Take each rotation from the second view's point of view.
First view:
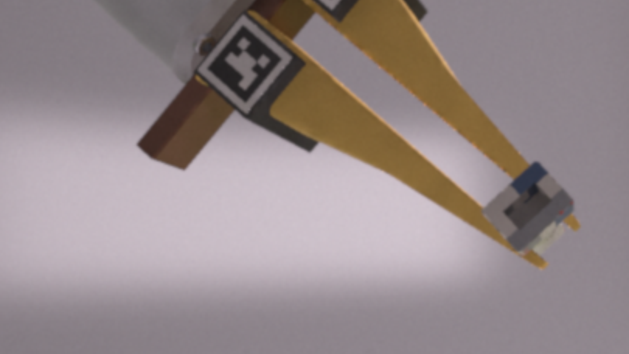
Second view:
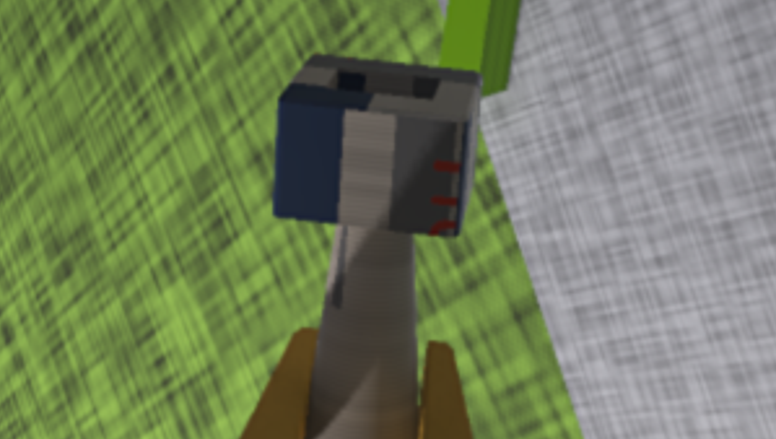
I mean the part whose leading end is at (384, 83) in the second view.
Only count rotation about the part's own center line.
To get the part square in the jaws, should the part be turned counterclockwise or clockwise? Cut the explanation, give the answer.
counterclockwise

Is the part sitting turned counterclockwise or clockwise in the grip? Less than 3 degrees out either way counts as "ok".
clockwise
